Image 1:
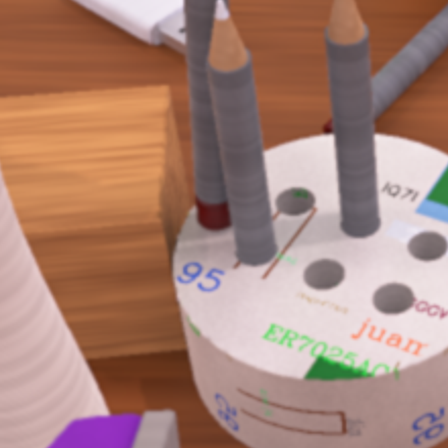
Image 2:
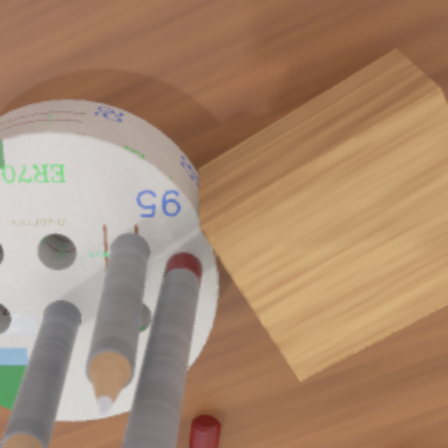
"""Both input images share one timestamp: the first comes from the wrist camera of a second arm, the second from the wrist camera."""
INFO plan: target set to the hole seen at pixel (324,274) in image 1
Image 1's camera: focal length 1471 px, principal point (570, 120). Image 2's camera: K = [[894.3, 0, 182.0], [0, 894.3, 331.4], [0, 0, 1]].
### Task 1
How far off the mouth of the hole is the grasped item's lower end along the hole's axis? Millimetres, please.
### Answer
1 mm
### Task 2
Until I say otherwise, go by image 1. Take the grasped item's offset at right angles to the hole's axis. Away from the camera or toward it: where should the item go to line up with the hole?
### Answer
Toward it
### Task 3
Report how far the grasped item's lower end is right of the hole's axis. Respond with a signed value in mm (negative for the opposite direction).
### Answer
-20
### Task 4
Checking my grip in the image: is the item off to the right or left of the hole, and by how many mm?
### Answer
Left, 20 mm
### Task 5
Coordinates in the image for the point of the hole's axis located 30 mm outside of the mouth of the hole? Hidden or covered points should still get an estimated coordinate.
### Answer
(312, 166)
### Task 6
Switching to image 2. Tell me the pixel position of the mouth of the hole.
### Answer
(56, 252)
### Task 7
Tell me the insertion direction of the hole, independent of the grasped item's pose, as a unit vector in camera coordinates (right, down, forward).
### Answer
[0.01, -0.46, 0.89]
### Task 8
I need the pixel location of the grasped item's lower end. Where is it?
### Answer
(184, 267)
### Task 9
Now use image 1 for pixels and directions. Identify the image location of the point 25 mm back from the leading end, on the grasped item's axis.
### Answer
(212, 131)
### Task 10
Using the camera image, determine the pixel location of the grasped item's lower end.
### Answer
(216, 220)
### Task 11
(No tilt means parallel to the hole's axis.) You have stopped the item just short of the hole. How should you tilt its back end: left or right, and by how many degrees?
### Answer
Left, 5°
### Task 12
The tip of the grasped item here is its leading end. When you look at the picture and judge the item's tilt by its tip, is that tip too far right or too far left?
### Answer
The tip is too far left.
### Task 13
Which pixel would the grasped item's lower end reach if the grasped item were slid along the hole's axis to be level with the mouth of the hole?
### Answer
(217, 222)
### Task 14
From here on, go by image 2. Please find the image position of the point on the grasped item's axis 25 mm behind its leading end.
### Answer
(173, 324)
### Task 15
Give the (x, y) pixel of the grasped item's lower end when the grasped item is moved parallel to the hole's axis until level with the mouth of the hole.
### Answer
(184, 266)
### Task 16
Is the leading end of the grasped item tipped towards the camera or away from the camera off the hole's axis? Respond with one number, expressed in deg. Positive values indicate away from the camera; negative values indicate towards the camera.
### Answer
-3
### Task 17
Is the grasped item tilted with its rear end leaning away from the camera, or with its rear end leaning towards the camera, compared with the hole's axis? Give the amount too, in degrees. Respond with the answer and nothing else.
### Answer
3° away
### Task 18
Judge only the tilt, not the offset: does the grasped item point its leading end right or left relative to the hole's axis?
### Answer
Right
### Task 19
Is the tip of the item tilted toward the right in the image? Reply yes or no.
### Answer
yes
